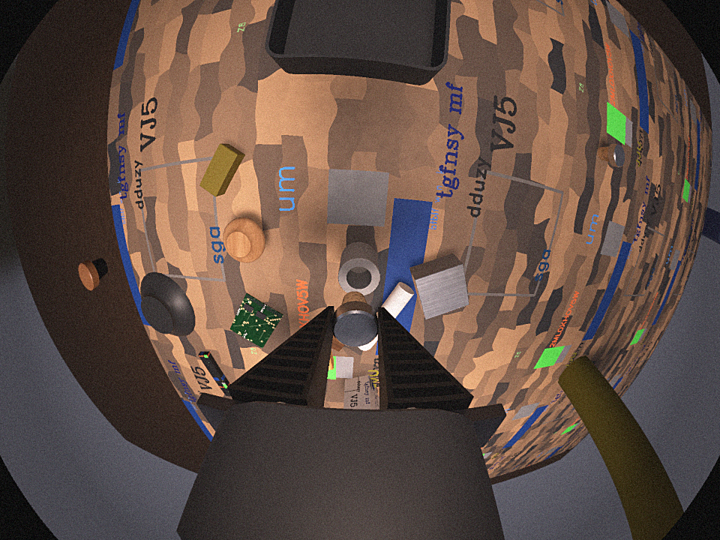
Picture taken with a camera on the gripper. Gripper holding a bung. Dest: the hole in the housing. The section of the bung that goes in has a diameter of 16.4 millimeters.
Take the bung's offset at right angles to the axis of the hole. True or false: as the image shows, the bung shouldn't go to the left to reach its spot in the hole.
True
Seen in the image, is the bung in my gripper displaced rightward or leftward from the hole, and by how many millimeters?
Leftward, 3 mm
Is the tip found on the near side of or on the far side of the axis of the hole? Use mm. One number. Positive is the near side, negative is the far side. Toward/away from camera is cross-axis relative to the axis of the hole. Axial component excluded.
0
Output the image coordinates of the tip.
[354, 301]
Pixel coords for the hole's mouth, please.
[359, 278]
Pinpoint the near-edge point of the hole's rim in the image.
[359, 266]
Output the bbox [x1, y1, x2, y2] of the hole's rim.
[346, 266, 371, 289]
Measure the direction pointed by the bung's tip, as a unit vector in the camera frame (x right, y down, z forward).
[-0.05, -0.42, 0.91]
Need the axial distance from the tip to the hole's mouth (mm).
30
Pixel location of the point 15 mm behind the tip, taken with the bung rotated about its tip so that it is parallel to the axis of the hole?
[353, 315]
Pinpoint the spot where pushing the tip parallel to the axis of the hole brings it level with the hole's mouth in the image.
[354, 277]
